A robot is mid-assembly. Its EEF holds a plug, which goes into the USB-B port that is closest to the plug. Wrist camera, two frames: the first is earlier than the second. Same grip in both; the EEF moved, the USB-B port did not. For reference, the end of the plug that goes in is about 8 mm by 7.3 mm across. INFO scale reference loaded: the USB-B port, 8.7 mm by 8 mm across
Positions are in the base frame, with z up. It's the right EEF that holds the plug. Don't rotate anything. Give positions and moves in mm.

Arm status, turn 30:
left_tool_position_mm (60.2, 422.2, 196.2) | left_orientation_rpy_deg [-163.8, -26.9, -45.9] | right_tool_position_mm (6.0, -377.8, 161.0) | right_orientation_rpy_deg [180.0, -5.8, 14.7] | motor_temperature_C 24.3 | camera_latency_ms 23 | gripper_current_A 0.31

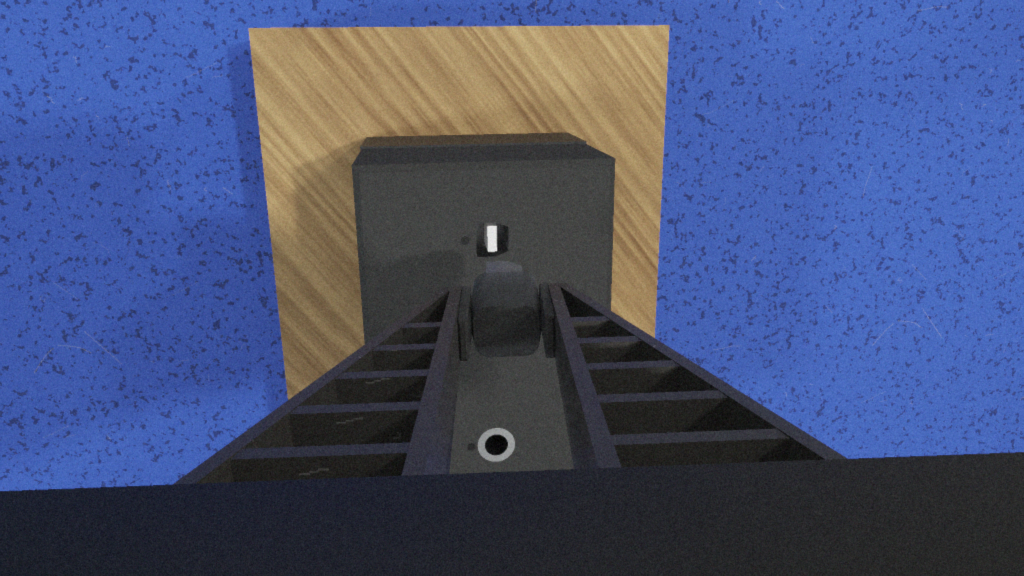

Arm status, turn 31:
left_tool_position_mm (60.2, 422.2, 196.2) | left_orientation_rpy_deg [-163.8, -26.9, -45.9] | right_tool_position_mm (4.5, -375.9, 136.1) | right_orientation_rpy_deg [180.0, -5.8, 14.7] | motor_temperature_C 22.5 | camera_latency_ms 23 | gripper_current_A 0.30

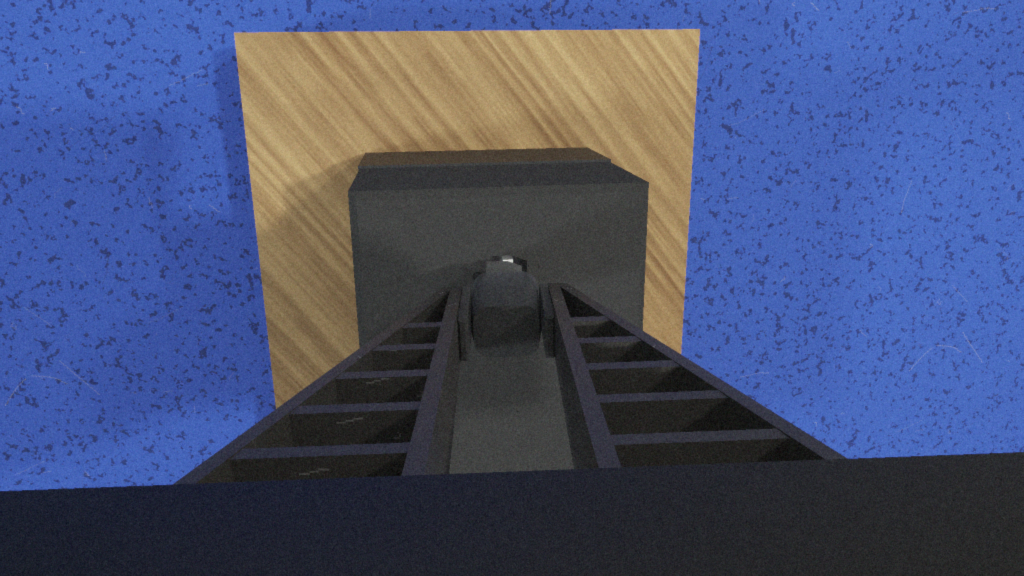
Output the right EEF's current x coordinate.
4.5
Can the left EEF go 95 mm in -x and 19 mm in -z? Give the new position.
(-34.8, 422.2, 177.2)
